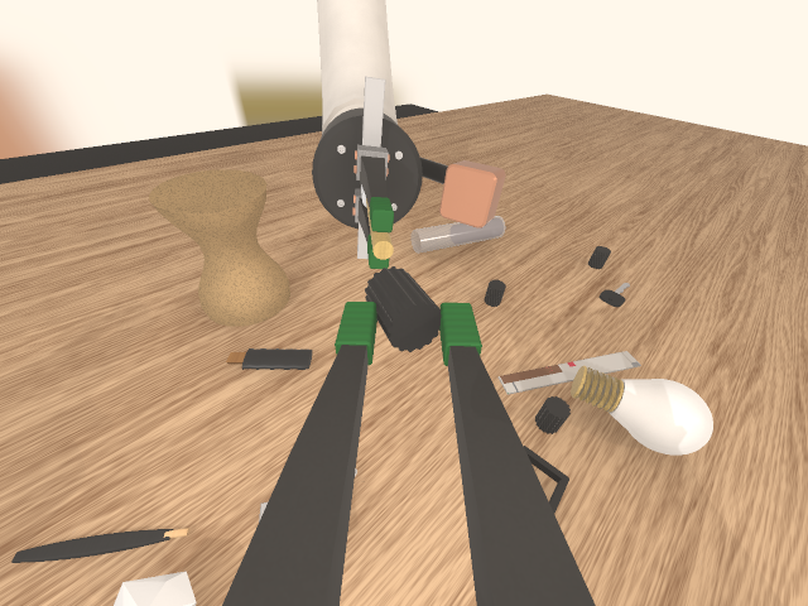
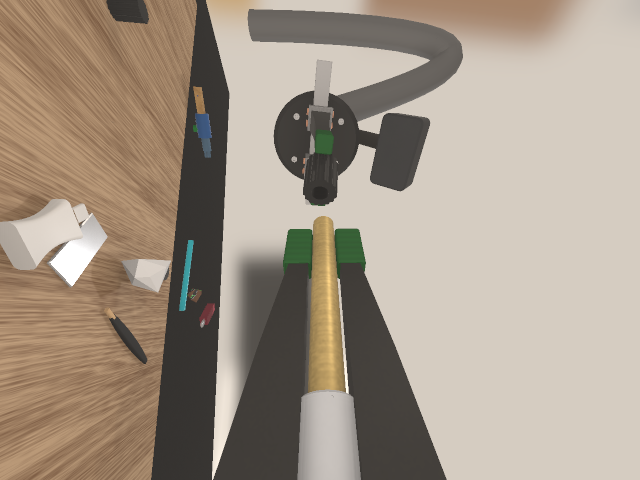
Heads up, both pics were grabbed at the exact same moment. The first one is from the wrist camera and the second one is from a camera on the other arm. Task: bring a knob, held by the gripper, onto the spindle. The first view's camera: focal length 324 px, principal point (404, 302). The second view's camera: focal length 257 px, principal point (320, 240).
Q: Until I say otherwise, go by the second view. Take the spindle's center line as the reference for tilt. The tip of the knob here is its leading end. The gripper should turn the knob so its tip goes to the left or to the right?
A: So the tip goes to the right.
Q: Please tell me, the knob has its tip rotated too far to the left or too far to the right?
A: Too far to the left.
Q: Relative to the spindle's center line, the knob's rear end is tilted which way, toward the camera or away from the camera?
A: Toward
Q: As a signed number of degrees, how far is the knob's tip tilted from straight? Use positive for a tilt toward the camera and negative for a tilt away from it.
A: -14°
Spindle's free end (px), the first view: (383, 250)
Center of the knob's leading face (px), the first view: (389, 289)
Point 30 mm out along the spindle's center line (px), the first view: (391, 291)
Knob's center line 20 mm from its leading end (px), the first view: (412, 323)
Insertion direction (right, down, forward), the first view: [-0.14, -0.57, 0.81]
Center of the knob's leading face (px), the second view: (320, 193)
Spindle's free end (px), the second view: (323, 224)
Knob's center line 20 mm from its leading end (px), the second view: (321, 167)
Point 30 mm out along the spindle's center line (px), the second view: (322, 189)
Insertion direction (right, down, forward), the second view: [0.00, 0.62, -0.78]
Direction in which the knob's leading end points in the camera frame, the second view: [-0.05, 0.80, -0.60]
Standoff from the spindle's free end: 27.1 mm
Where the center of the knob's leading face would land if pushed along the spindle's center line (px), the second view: (320, 225)
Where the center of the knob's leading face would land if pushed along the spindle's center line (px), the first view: (382, 253)
